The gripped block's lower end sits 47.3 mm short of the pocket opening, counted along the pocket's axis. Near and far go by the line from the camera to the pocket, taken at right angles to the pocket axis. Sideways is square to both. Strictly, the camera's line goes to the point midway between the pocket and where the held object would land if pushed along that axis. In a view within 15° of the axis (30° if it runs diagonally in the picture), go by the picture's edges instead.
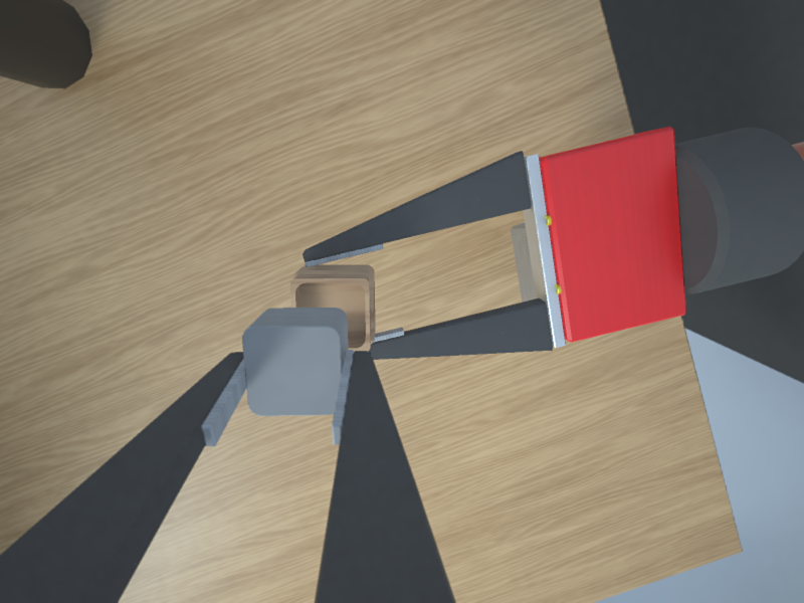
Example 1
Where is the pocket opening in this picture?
(331, 316)
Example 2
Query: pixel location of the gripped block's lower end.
(306, 347)
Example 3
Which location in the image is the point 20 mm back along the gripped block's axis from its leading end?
(293, 371)
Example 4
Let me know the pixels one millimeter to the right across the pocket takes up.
2.3
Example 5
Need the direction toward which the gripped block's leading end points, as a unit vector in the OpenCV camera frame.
[-0.03, -0.25, 0.97]
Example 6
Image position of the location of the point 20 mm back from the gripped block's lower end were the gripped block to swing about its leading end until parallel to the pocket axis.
(293, 371)
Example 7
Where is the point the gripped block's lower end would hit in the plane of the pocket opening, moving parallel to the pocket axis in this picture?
(325, 310)
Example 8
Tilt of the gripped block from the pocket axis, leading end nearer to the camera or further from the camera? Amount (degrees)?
0°
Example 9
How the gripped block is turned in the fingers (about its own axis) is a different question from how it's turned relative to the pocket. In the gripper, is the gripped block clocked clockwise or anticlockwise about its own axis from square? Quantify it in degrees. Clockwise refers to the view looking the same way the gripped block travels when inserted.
0°
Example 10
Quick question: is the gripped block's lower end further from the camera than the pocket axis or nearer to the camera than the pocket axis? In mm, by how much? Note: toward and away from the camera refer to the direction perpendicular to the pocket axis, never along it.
Nearer, 1.3 mm
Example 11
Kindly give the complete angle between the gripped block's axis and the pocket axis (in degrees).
0°
